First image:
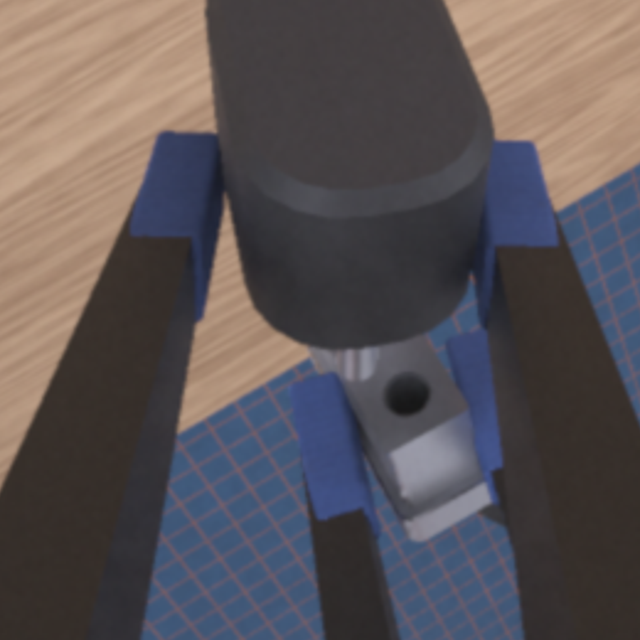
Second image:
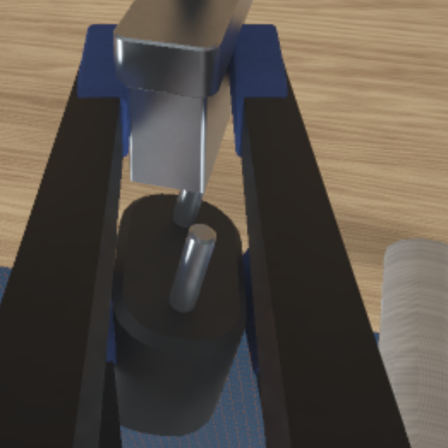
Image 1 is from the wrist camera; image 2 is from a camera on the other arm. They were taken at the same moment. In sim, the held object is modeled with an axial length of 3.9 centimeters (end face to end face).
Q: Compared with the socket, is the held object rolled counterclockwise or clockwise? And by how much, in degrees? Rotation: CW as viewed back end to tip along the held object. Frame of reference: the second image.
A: 13 deg clockwise
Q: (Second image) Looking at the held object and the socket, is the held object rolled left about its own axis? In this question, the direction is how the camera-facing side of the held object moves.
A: no
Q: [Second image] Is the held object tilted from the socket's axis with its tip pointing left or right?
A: right
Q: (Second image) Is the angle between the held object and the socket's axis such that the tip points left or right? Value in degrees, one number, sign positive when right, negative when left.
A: 12
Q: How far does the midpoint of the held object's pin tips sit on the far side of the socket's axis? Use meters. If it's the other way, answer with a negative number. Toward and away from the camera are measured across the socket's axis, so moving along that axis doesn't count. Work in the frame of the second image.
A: -0.0010
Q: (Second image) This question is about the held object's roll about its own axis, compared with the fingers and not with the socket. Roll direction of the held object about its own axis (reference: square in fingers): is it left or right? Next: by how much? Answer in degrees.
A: 14 deg left
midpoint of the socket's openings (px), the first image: (370, 332)
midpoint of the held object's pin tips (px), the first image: (337, 293)
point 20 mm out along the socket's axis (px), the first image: (339, 241)
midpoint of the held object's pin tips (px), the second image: (203, 190)
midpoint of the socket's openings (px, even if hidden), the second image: (191, 125)
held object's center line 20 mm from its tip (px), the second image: (176, 278)
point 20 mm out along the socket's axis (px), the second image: (189, 223)
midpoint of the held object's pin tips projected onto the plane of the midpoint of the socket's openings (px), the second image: (204, 129)
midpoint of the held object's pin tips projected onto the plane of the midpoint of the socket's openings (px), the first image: (356, 345)
